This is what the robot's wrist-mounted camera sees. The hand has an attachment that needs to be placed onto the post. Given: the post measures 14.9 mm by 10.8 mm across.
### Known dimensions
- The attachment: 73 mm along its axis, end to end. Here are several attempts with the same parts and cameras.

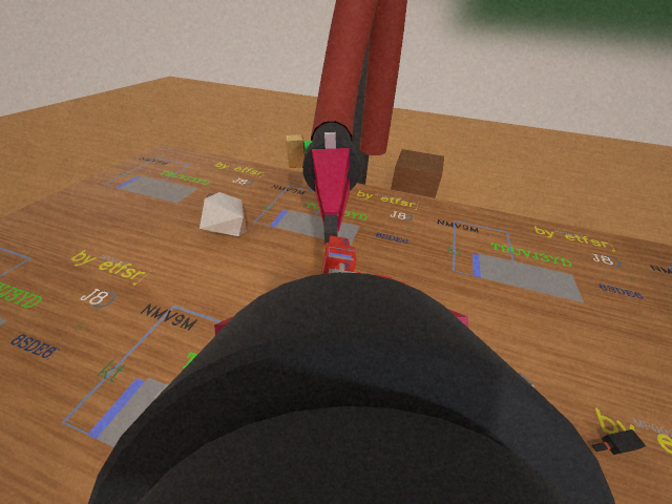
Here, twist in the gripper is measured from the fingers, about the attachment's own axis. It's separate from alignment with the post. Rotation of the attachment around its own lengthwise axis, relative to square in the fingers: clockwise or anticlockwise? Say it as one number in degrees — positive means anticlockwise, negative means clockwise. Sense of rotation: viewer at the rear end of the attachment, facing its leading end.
-13
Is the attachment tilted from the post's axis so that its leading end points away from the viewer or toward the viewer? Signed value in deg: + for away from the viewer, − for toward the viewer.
10
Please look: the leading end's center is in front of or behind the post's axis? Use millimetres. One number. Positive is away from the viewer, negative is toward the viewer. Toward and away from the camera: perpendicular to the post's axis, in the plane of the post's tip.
2.2
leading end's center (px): (337, 248)
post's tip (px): (330, 236)
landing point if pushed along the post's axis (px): (336, 238)
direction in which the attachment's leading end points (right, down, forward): [-0.02, -0.46, 0.89]

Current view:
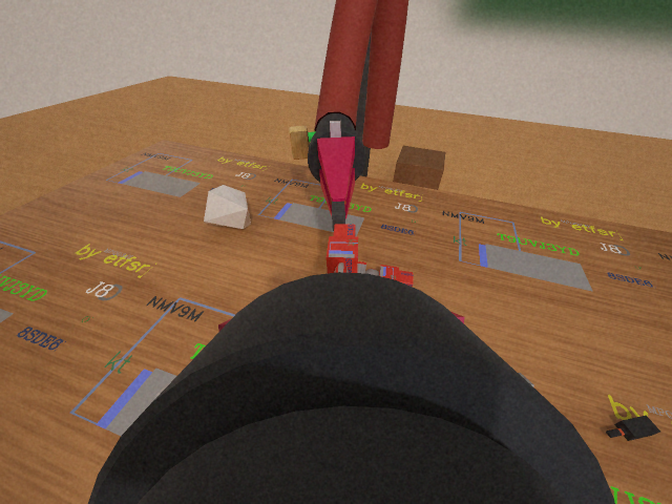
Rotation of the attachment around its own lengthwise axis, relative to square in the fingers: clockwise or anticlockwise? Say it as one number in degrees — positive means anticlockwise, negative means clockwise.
0
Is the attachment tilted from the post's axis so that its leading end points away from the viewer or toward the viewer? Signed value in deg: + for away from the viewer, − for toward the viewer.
-4
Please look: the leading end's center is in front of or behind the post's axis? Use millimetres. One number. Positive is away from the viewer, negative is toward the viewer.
-0.1
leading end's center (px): (345, 234)
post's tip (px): (338, 223)
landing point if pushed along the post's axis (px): (344, 222)
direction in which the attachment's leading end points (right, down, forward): [0.08, -0.67, 0.74]

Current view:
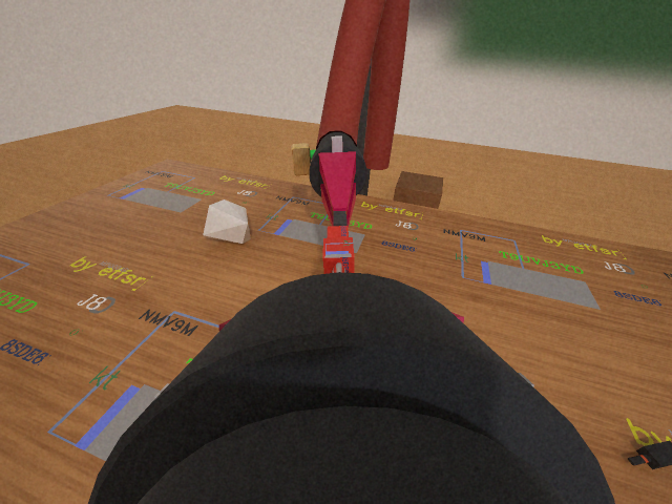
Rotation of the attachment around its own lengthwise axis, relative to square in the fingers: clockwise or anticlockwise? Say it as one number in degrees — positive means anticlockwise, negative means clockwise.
0
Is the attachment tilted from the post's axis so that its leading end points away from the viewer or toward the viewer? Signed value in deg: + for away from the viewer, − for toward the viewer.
-7
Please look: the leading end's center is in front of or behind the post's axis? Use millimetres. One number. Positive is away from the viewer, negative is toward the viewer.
-0.8
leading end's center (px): (337, 236)
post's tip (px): (340, 232)
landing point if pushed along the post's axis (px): (337, 231)
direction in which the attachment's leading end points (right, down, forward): [-0.02, -0.64, 0.77]
